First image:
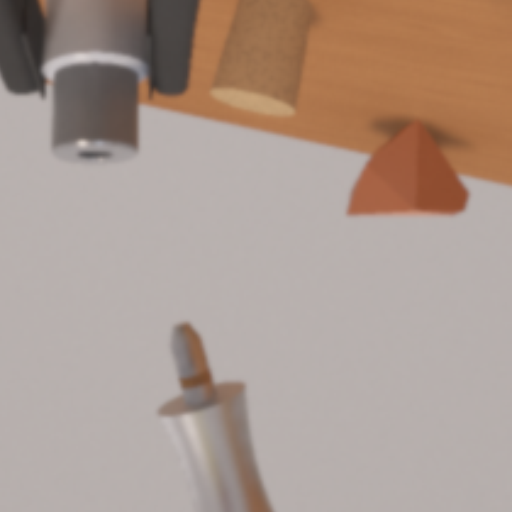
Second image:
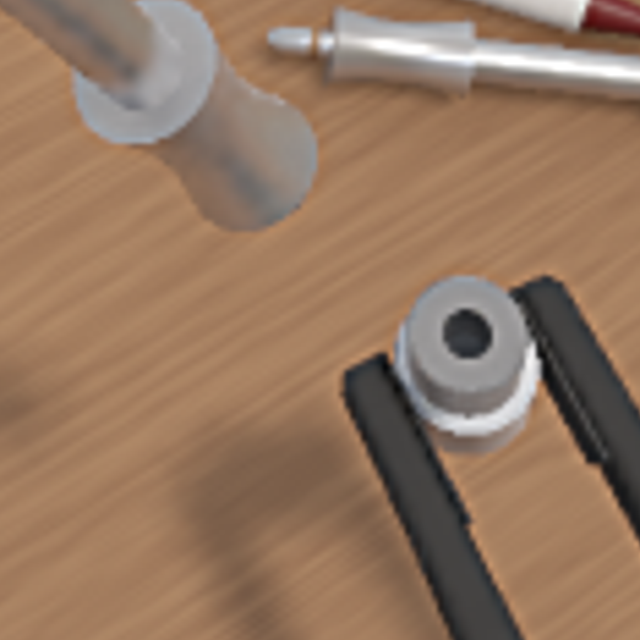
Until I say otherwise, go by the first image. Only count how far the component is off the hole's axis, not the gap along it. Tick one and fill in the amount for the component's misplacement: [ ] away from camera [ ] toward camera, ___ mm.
Away from camera, 13.3 mm

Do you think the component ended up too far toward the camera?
No

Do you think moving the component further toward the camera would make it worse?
No

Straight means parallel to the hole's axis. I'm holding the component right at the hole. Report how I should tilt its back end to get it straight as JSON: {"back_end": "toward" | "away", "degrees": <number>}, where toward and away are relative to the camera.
{"back_end": "toward", "degrees": 10}

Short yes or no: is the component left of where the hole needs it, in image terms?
No

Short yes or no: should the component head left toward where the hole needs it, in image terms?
Yes

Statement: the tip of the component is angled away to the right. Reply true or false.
false

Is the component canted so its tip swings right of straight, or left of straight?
Left

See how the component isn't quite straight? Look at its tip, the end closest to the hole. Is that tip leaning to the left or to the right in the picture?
Left
